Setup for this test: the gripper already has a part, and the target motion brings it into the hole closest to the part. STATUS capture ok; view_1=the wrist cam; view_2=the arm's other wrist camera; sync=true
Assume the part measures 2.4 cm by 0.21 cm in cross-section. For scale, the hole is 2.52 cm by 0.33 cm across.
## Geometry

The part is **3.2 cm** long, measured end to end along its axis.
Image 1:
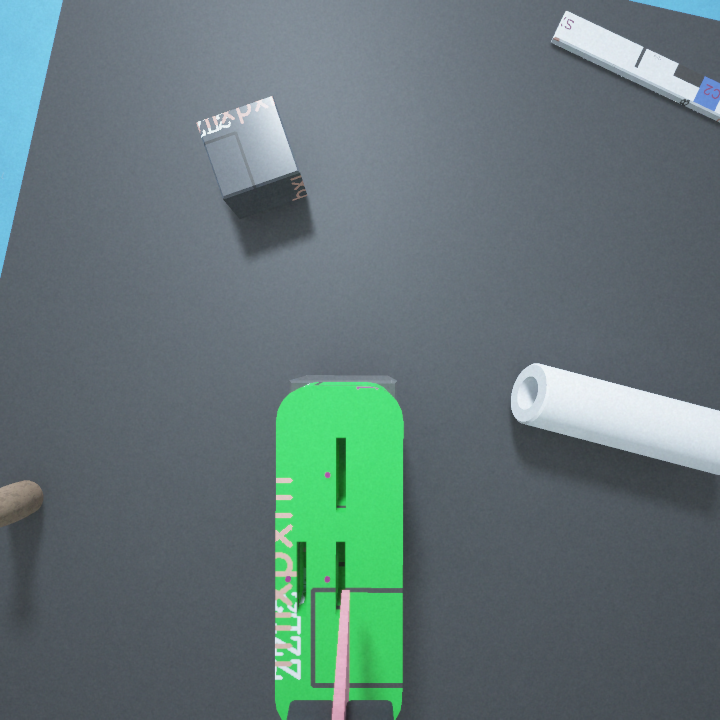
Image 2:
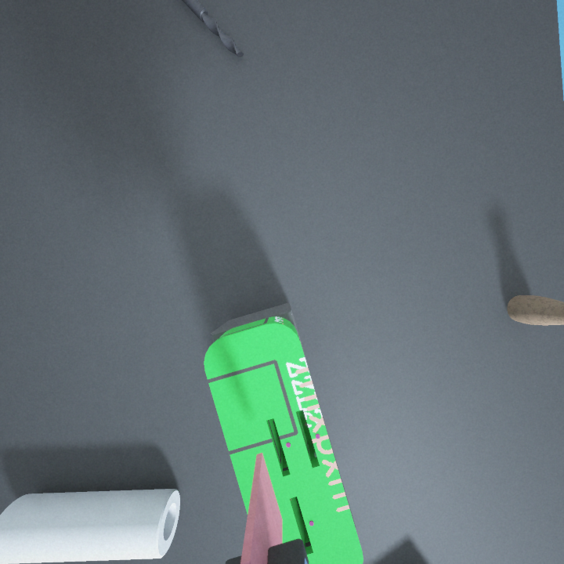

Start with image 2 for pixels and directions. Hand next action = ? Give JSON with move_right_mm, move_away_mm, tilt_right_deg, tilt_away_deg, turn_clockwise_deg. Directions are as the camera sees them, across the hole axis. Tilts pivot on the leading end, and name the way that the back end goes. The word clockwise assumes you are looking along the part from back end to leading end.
{"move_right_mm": 2.8, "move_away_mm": 0.0, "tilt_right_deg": 0, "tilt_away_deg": 0, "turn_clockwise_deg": 0}
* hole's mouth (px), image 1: (340, 578)
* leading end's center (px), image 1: (345, 633)
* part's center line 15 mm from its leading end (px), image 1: (342, 694)
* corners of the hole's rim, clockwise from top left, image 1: (335, 541), (345, 541), (345, 616), (335, 616)
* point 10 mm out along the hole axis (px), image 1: (338, 603)
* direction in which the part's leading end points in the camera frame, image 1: [0.00, 0.00, 1.00]
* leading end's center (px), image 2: (269, 485)
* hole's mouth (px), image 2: (278, 447)
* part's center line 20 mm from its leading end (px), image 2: (265, 552)
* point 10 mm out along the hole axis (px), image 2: (277, 465)
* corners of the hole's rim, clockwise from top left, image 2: (266, 420), (273, 418), (290, 474), (282, 476)
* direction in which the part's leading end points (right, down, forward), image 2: [0.00, 0.00, 1.00]
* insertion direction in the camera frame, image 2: [0.00, 0.00, 1.00]
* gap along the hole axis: 19 mm
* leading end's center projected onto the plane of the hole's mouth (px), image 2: (271, 447)
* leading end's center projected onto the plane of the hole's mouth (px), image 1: (348, 581)
